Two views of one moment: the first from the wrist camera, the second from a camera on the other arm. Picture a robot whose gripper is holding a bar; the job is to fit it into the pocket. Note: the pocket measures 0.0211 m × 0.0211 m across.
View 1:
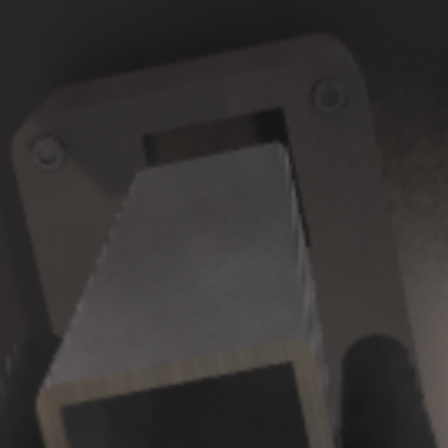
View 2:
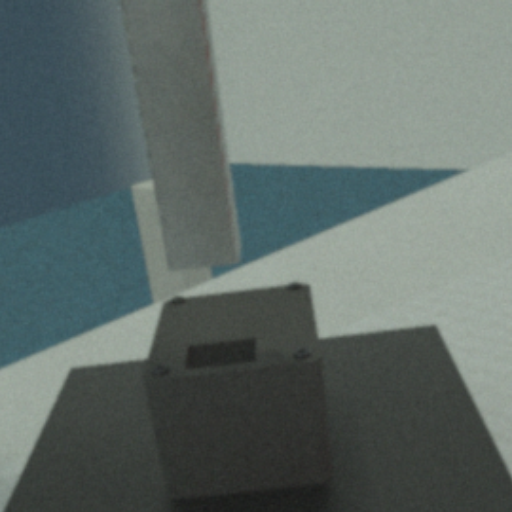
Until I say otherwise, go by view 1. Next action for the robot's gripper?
It's lined up and straight, so push it straight in.

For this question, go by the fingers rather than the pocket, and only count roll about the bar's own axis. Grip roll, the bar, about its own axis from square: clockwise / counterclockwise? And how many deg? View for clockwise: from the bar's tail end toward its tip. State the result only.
counterclockwise, 12°
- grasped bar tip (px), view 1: (224, 231)
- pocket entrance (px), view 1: (226, 191)
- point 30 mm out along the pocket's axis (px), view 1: (223, 233)
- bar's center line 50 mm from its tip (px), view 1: (215, 329)
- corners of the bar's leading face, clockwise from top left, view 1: (132, 171), (284, 140), (314, 290), (165, 319)
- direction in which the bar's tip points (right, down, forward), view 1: [0.03, -0.21, 0.98]
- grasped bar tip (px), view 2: (205, 257)
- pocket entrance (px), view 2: (220, 353)
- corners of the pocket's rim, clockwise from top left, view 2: (188, 345), (255, 337), (255, 361), (183, 370)
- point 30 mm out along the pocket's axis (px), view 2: (205, 252)
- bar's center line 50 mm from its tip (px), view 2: (174, 60)
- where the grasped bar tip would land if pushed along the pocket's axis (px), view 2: (220, 353)
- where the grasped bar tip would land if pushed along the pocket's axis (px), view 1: (227, 191)
